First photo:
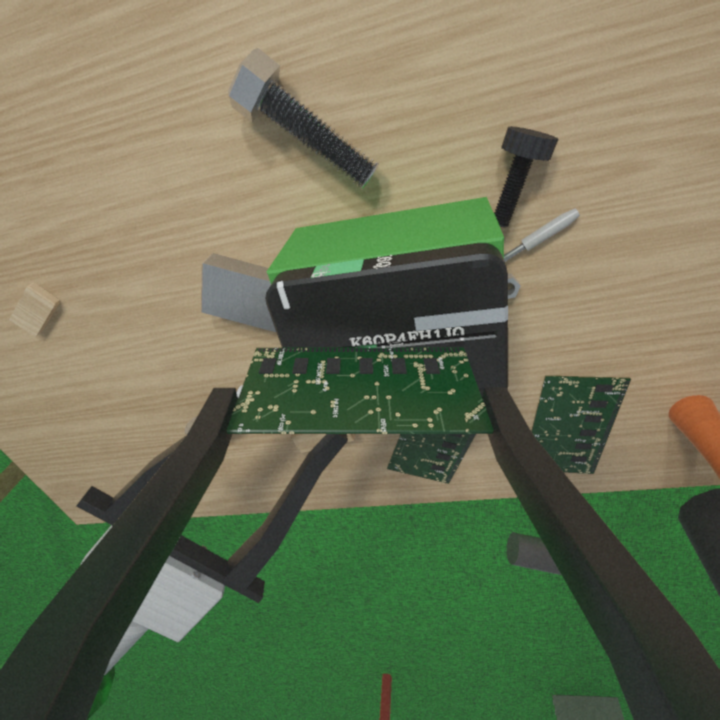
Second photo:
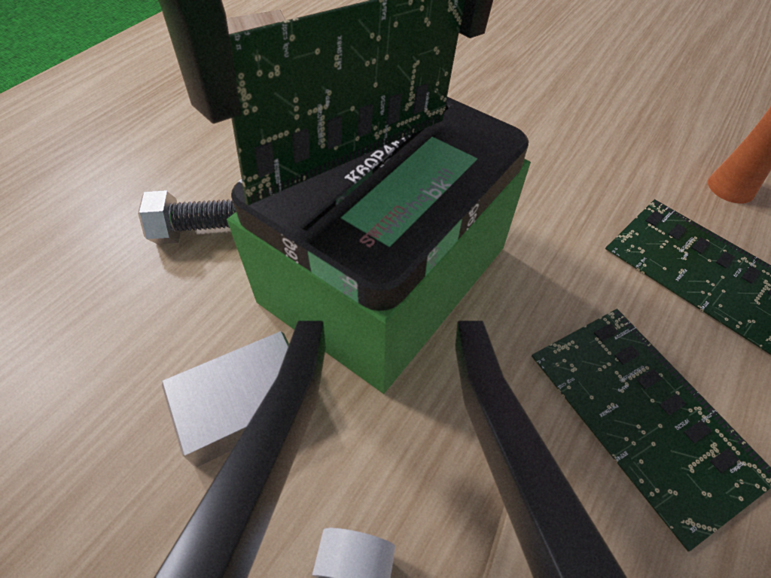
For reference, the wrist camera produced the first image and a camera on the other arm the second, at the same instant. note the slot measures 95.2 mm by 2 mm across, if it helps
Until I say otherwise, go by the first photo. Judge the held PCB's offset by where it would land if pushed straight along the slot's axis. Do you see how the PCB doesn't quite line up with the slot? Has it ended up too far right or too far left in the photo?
It's ended up too far left.

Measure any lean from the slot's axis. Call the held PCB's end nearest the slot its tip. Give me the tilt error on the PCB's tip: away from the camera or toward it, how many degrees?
Away from the camera, 2.1°

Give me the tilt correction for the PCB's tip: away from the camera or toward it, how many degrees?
Toward the camera, 2.1°

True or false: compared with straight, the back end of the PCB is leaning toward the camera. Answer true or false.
true

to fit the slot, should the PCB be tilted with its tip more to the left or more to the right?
right

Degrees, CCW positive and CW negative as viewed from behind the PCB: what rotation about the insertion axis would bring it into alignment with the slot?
11.2°
